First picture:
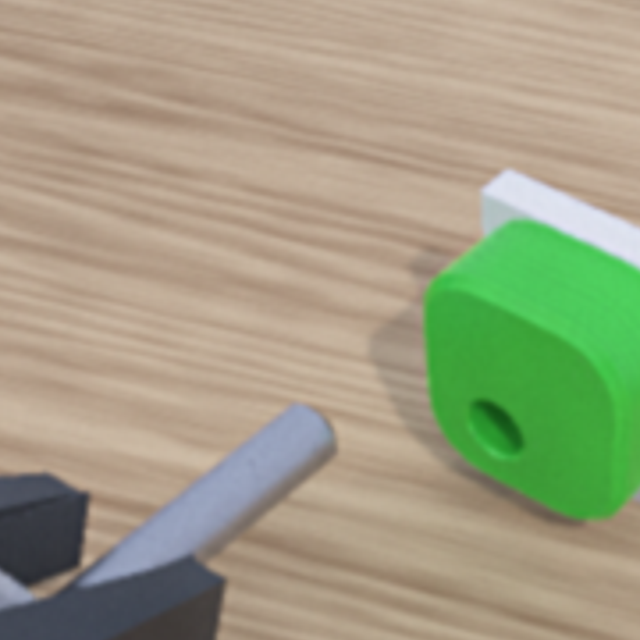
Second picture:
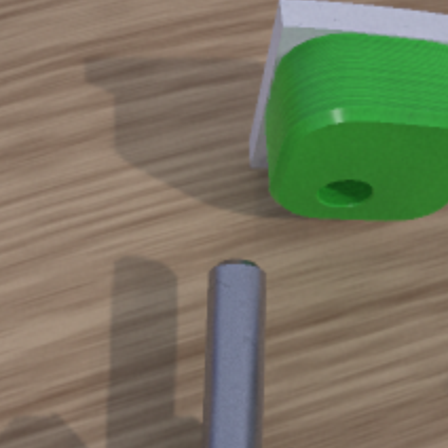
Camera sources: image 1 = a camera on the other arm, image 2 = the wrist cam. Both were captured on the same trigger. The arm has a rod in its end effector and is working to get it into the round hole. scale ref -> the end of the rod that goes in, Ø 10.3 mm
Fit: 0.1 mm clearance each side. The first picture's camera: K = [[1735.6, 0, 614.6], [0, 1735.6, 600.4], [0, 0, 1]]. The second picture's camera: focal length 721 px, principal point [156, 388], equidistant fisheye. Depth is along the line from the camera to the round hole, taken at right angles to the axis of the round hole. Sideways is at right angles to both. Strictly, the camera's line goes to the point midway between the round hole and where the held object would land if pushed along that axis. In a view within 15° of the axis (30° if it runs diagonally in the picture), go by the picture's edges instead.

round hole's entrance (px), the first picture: [494, 429]
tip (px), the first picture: [319, 425]
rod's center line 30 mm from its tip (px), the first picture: [174, 544]
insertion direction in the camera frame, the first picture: [0.57, -0.62, 0.54]
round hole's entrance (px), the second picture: [345, 194]
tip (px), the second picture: [237, 266]
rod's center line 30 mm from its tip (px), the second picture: [232, 434]
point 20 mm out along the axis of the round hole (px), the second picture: [355, 292]
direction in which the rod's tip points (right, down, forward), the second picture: [0.05, -0.98, 0.18]
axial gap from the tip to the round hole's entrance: 15.7 mm
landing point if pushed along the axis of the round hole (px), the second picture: [233, 188]
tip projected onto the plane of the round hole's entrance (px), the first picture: [385, 369]

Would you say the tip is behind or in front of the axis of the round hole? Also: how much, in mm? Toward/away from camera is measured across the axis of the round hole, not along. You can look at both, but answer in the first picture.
behind, 11.8 mm

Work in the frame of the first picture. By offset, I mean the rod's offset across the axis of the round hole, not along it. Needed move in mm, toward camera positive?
11.8 mm

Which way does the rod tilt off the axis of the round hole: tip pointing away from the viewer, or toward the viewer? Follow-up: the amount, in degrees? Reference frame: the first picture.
toward, 4°

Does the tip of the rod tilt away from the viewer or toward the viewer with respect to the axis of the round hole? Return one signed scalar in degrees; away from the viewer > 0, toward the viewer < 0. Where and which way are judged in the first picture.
-4
